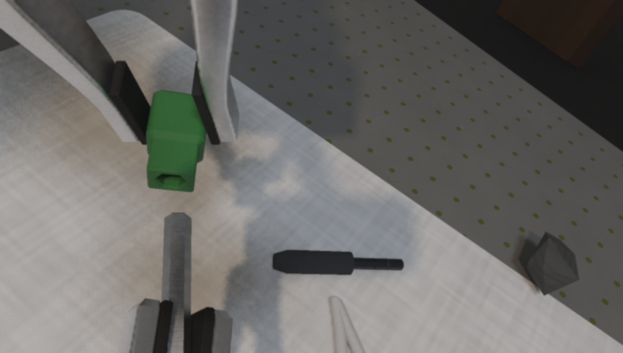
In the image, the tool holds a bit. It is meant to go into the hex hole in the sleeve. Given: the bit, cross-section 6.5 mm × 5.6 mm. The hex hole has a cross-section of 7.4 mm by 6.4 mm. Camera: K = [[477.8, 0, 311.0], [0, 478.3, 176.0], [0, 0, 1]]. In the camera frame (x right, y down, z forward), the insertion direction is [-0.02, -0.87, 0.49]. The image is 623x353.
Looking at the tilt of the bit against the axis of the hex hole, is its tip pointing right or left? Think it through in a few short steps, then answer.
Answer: Tip at (178, 216)
30 mm back along its center line: (175, 342)
If it were straight, that would be at (162, 343)
The difference has a component of 13.2 px right
At about 4.75 px/mm, that's 13.2 / 4.75 = 2.8 mm
Its back end leans asin(2.8 / 30) = 5° that way, so its tip points left
So: Left
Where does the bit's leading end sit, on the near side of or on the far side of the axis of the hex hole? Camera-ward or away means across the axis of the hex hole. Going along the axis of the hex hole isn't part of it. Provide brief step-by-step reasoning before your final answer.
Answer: Tip at (178, 216), hex hole at (170, 181)
Gap along the axis ≈ 8.0 mm
Pushed straight in, it lands at (181, 188)
Its miss has a component of 5.1 px to the far side
Scale that way ≈ 1.82 px/mm
Offset = 5.1 / 1.82 = 2.8 mm
So: Far side
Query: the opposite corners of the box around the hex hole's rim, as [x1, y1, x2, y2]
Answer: [156, 174, 185, 188]
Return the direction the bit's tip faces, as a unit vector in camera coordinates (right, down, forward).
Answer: [-0.11, -0.88, 0.46]
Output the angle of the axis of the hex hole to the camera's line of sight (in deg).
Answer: 62°
